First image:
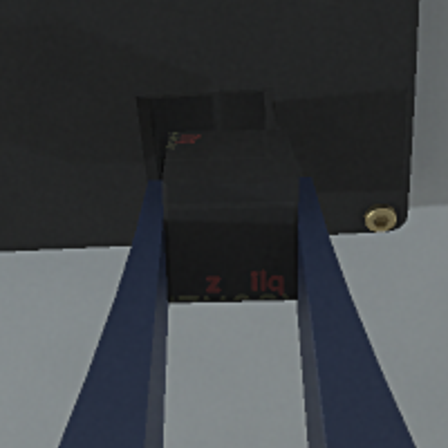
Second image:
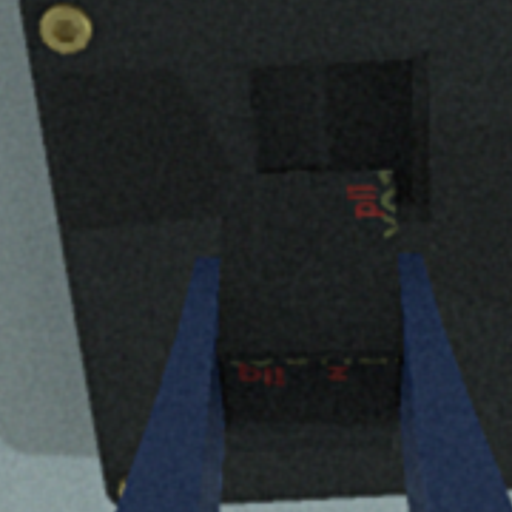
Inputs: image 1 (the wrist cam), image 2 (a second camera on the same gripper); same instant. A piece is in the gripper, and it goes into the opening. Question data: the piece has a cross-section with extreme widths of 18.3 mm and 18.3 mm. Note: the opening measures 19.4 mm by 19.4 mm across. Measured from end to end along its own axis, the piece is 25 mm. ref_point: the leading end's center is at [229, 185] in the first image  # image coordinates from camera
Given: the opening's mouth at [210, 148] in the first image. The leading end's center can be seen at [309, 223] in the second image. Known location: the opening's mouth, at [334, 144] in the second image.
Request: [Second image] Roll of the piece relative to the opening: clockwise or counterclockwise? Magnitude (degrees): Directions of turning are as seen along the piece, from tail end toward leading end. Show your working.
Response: Across its leading end, its midline runs from [233, 224] to [384, 222]
Matched to the opening, that would run from [233, 226] to [384, 220]
So it's rolled about 2° clockwise
So: 2° clockwise
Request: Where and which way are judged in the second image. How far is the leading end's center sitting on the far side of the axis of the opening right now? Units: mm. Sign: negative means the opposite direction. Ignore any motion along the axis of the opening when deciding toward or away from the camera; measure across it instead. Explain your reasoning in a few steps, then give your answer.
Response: The second image: leading end at [309, 223], opening at [334, 144]
The first image: leading end at [229, 185], opening at [210, 148]
Let g be the gap along the axis, d the offset away from the second image's camera, and s the offset to the right in the second image
s ≈ -3.2 mm
In the second image it looks 8.8 mm out along the axis: 0.45 g + 0.89 d + 0.02 s = 8.8
In the first image it looks 5.8 mm out along the axis: 0.59 g - 0.81 d + 0.04 s = 5.8
Solving: g = 14.0 mm, d = 2.9 mm
So: 2.9
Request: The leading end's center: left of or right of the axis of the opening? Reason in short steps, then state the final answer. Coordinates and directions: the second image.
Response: Leading end at [309, 223], opening at [334, 144]
Gap along the axis ≈ 13.9 mm
Pushed straight in, it lands at [308, 166]
Its miss has a component of 26.7 px left
Scale that way ≈ 8.27 px/mm
Offset = 26.7 / 8.27 = 3.2 mm
So: left
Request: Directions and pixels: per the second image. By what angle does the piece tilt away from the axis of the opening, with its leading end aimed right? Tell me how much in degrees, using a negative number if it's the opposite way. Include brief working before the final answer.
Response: Leading end at [309, 223]
20 mm back along its center line: [310, 369]
If it were straight, that would be at [310, 322]
The difference has a component of 1.8 px left
At about 9.76 px/mm, that's 1.8 / 9.76 = 0.2 mm
Its tail end leans asin(0.2 / 20) = 1° that way, so its leading end points right
So: 1
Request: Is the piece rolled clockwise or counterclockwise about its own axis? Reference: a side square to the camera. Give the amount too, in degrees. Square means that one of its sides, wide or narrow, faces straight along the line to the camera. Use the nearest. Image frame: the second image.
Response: 0°
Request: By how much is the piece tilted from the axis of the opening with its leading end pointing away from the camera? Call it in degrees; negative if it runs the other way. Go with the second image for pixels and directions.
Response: -19
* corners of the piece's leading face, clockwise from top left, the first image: [173, 134], [282, 132], [283, 233], [177, 236]
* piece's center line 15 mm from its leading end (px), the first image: [230, 218]
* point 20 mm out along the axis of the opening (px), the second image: [338, 228]
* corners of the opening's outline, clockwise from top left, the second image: [246, 74], [413, 64], [416, 209], [259, 218]
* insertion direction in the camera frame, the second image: [-0.01, -0.52, 0.85]
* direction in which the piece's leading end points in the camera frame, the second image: [-0.01, -0.78, 0.63]
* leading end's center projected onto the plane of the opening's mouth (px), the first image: [228, 134]
